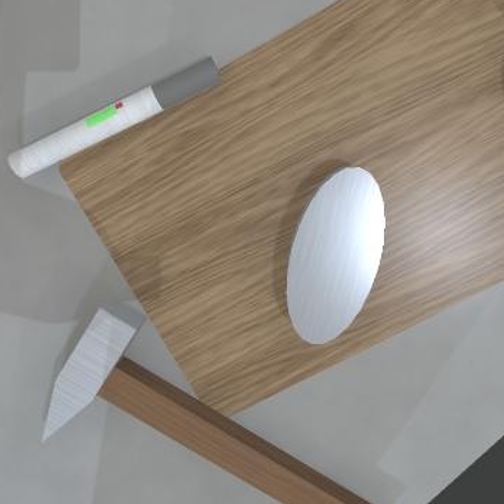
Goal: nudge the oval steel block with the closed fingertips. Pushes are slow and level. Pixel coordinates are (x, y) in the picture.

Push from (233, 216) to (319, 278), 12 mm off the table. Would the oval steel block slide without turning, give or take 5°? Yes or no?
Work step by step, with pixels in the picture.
In the picture, it goes mostly right.
The center of mass is at (333, 254).
The push's line passes below the center of mass.
Pushing right, below the center of mass, turns it counterclockwise.
Answer: No
